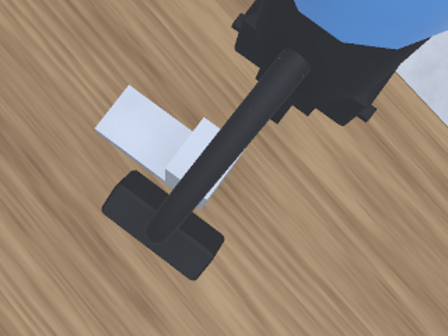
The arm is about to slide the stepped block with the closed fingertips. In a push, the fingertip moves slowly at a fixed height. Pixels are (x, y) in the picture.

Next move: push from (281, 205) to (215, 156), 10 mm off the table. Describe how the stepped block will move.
It slides, and turns counterclockwise by about 10° (seen from above).
